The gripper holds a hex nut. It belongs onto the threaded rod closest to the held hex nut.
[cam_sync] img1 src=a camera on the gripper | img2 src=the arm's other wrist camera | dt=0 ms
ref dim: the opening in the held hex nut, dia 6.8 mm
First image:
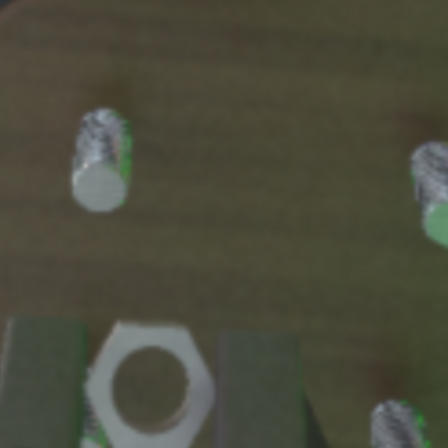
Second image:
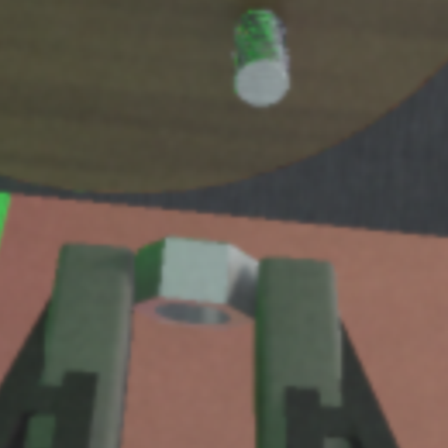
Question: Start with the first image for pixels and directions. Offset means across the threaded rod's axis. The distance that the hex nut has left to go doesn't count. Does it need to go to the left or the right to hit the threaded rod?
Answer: left
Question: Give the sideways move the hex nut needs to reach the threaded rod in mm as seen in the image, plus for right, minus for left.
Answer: -6.0 mm
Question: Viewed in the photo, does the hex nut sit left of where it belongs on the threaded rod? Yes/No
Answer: No
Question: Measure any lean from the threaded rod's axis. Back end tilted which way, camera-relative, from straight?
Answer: Toward the camera.
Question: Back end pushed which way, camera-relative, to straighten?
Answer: Away from the camera.
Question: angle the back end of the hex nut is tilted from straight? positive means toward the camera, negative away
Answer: +35°
